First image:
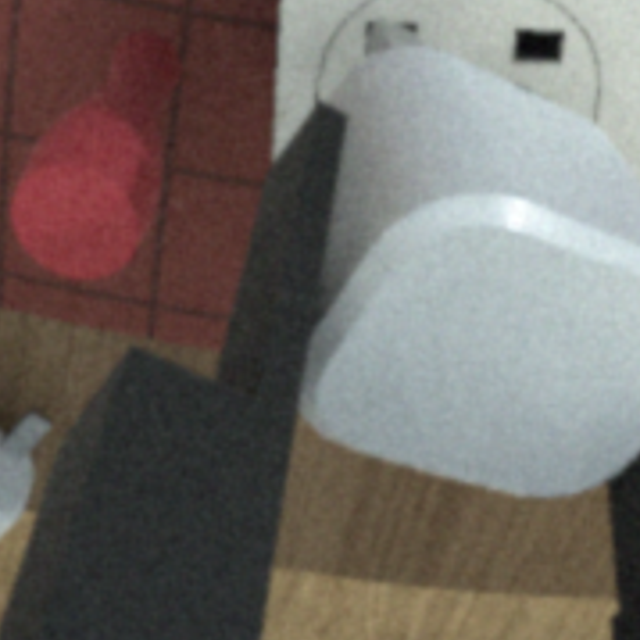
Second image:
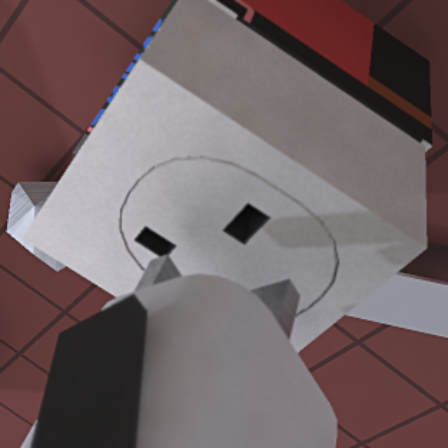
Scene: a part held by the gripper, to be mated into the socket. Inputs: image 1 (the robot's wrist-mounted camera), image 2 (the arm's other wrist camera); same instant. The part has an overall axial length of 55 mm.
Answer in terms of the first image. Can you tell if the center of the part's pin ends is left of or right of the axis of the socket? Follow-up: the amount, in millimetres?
left, 5.7 mm
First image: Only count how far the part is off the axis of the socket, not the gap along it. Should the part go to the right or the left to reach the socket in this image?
The right
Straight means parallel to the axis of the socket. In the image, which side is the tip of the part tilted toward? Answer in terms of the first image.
Left
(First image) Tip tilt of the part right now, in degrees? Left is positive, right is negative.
+3°
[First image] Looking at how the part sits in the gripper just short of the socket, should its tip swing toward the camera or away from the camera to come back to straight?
Its tip should swing 4° away from the camera.
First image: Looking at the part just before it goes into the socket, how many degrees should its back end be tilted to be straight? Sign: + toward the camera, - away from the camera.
+4°
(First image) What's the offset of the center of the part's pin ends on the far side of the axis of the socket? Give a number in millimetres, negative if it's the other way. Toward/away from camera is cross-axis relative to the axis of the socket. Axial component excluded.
-2.4
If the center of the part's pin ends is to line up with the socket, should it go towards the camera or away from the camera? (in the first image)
away
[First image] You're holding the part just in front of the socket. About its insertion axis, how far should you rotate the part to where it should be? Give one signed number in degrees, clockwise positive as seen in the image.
-26°
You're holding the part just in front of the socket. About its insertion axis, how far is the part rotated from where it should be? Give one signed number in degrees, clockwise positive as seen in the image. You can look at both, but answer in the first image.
+26°
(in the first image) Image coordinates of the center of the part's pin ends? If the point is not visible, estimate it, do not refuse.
[424, 124]
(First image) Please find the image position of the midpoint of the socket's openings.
[459, 102]
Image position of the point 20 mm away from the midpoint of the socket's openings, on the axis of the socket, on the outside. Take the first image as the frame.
[478, 158]
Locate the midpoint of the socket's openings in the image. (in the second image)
[225, 246]
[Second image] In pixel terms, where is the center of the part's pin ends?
[240, 301]
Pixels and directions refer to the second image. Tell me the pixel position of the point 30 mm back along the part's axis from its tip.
[194, 433]
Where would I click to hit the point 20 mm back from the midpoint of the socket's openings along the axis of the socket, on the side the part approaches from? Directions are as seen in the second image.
[201, 324]
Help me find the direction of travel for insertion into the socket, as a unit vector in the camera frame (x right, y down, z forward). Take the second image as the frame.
[0.26, -0.52, 0.82]
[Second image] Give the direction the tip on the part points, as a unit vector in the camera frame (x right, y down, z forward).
[0.30, -0.44, 0.85]
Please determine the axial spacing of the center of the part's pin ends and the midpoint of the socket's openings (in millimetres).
9.9 mm
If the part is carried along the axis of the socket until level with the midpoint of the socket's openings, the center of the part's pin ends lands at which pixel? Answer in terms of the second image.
[250, 263]
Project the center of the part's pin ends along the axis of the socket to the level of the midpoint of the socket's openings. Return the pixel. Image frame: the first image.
[418, 98]
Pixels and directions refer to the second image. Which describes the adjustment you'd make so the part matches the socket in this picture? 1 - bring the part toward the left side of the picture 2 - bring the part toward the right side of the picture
1
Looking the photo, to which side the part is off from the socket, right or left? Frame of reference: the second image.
Right
